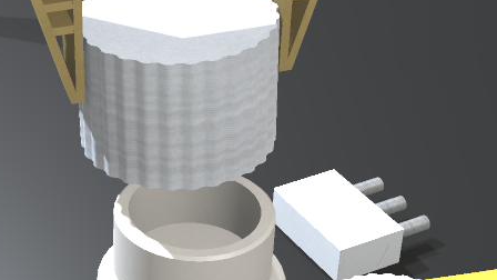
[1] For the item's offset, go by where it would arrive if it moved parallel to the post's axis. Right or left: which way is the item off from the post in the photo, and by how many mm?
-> Left, 4 mm
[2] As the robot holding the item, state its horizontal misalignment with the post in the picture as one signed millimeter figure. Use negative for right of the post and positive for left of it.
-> +4 mm
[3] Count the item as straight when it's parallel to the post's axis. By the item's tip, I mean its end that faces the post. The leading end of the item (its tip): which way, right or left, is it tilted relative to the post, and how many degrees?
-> Right, 2°
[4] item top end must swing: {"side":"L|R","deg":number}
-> {"side":"R","deg":2}
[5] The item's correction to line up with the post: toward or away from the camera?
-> Toward
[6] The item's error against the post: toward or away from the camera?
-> Away
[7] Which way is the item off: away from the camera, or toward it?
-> away
